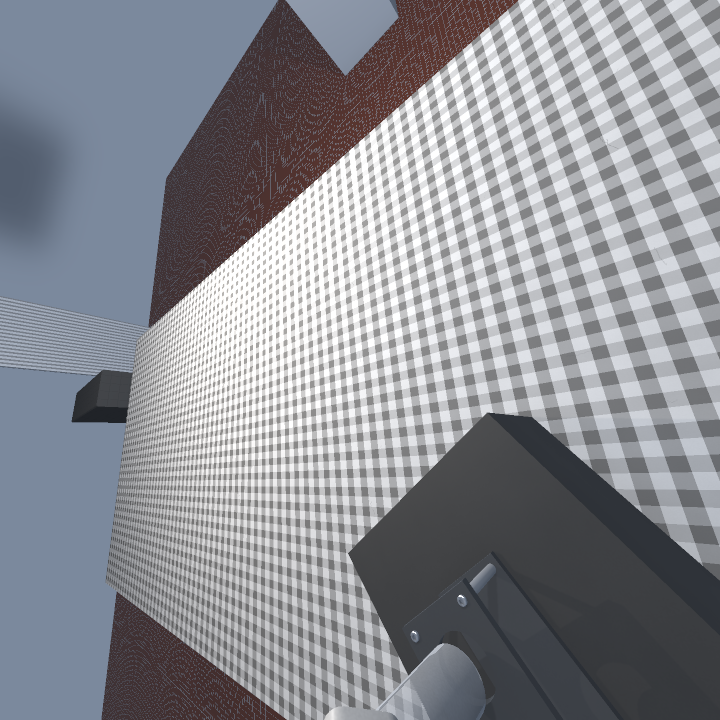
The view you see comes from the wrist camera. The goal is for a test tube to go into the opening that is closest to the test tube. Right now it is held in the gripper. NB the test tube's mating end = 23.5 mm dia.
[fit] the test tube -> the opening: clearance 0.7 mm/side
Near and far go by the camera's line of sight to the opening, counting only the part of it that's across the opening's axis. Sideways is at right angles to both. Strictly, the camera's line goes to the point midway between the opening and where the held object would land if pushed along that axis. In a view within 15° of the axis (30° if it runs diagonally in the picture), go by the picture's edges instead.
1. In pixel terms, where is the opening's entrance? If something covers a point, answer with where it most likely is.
(465, 666)
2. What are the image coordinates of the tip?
(457, 678)
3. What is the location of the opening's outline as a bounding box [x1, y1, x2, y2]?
[438, 630, 495, 705]
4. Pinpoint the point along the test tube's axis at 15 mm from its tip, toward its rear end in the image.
(439, 702)
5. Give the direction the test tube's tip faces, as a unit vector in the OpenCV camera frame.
[0.67, 0.17, 0.72]
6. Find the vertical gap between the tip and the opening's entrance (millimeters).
9
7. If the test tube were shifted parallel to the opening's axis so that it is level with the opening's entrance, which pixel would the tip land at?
(465, 666)
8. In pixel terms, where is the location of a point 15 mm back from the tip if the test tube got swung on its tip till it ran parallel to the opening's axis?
(441, 703)
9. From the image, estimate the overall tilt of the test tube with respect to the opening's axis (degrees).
2.1
